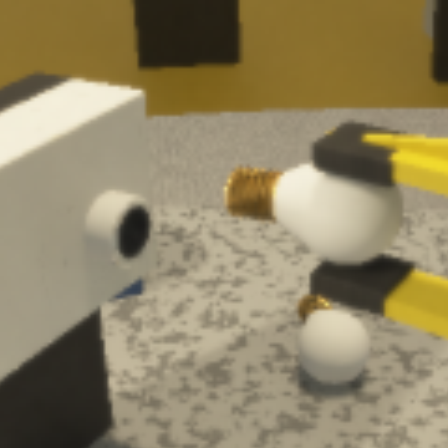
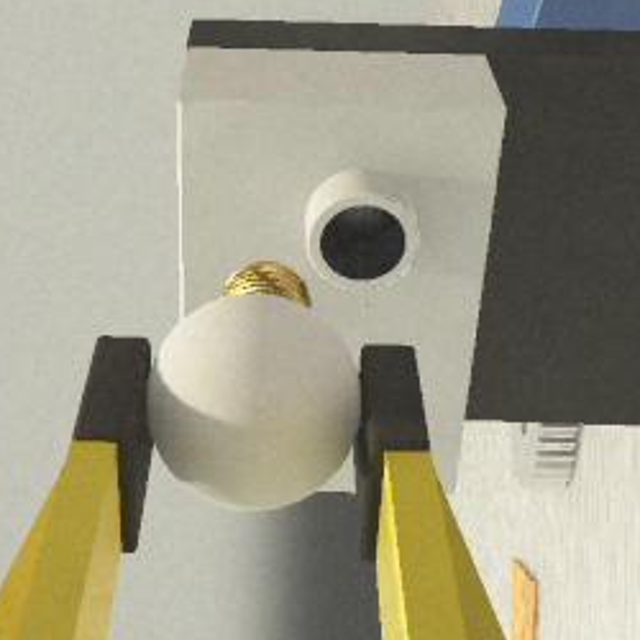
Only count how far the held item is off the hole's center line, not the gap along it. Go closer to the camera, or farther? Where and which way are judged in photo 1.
Farther.
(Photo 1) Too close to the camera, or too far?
Too close.
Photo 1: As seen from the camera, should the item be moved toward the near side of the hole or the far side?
far
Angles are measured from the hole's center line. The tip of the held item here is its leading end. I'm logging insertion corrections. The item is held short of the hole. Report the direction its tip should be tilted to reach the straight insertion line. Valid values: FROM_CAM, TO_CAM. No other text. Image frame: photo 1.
FROM_CAM
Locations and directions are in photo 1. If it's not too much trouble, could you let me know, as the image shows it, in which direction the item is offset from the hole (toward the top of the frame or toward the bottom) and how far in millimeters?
Toward the top of the frame, 15.2 mm
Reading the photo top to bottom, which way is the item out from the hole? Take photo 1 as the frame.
Toward the top
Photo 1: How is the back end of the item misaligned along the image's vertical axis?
Tilted up
